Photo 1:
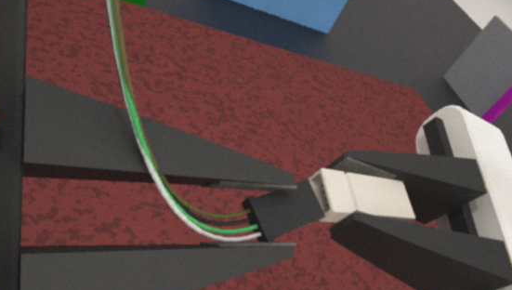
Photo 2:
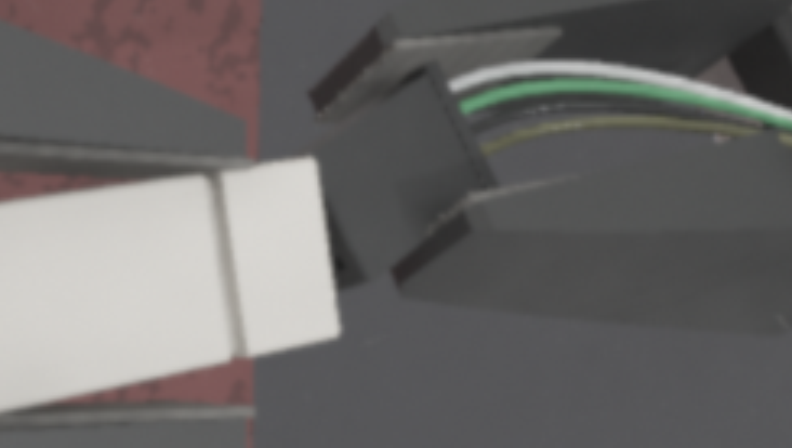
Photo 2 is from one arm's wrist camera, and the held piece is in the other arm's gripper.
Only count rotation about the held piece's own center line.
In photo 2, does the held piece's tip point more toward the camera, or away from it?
Toward
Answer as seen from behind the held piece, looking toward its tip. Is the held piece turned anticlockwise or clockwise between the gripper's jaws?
Anticlockwise
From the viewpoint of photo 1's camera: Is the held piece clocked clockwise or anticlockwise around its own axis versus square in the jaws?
Anticlockwise
